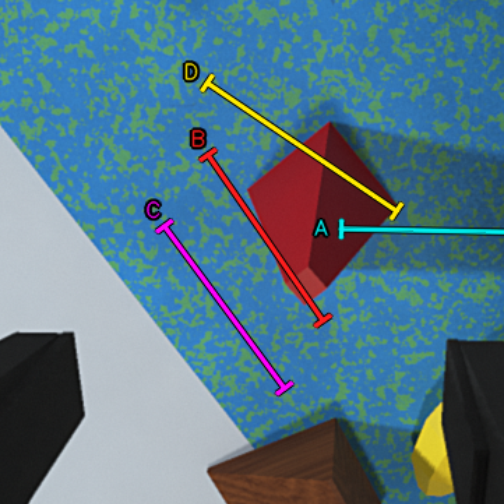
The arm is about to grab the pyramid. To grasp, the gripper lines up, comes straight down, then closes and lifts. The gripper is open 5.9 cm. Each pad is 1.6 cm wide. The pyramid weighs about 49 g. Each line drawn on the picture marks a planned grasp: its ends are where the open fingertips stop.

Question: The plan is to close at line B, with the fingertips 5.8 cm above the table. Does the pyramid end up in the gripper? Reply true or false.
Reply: true
